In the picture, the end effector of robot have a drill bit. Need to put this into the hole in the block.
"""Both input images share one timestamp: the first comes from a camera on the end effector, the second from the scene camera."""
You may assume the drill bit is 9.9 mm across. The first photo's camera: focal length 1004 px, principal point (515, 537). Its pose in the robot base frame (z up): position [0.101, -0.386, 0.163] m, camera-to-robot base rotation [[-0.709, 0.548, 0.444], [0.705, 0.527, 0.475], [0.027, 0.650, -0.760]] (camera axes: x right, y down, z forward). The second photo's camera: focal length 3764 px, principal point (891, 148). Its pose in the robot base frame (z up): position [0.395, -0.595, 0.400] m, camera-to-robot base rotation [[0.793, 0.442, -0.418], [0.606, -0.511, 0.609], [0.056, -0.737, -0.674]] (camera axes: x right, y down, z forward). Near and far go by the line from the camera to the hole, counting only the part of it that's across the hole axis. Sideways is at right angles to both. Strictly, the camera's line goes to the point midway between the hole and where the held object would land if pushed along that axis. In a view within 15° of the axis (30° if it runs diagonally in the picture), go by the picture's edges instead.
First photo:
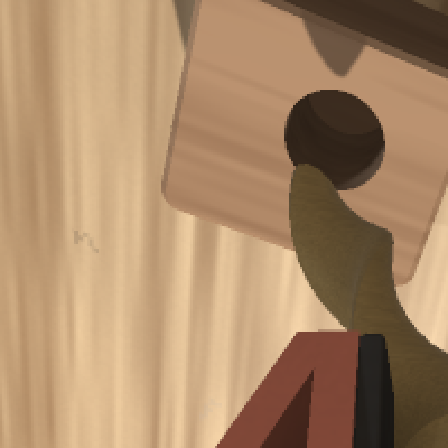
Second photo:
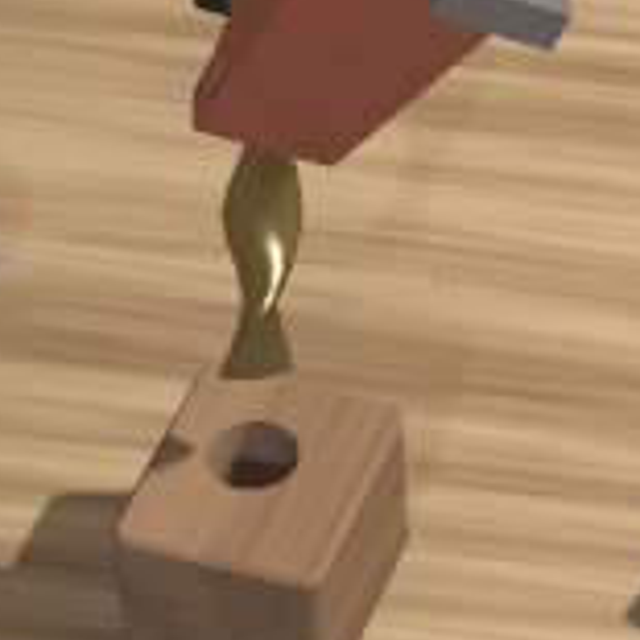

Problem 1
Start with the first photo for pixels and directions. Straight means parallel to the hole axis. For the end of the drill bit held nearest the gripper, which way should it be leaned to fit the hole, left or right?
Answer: left
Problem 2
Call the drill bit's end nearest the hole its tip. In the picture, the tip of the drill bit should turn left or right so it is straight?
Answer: right
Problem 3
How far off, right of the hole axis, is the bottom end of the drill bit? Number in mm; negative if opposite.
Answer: 0.5
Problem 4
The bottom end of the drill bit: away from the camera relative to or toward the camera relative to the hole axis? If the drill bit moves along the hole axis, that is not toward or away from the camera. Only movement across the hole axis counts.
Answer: away
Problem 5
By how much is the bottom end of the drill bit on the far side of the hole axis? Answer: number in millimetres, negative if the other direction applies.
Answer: 1.2
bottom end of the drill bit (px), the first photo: (320, 202)
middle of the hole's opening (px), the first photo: (334, 141)
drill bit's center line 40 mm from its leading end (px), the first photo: (435, 420)
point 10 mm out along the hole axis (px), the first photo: (325, 172)
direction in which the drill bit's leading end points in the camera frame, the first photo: [-0.37, -0.67, 0.64]
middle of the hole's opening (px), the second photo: (252, 455)
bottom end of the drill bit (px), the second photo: (256, 371)
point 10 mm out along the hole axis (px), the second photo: (248, 401)
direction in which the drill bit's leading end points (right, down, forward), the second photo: [-0.10, 0.92, 0.37]
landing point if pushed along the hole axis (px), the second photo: (263, 454)
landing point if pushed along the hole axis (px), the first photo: (336, 152)
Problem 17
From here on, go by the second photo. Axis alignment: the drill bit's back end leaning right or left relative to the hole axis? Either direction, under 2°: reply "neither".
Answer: right
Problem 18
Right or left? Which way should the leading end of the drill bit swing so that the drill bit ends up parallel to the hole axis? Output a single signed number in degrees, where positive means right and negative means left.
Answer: 6
